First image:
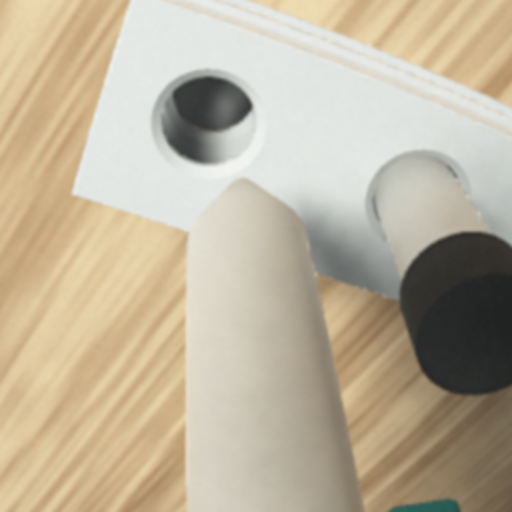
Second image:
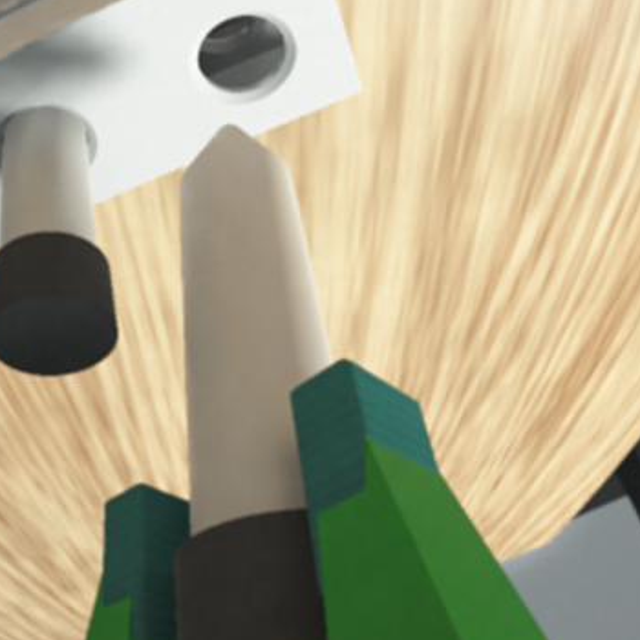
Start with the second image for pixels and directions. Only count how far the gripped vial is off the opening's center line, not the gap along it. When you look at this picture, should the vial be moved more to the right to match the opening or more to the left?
right
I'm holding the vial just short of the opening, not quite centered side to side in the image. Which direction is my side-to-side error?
Leftward.
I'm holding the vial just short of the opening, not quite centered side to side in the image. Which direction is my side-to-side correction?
Rightward.
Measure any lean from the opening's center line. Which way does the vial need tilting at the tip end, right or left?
Left
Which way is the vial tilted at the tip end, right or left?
Right
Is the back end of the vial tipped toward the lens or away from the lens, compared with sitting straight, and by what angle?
Toward the lens, 7°
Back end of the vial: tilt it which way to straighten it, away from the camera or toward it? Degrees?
Away from the camera, 7°
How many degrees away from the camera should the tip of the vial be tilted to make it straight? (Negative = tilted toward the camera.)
-7°
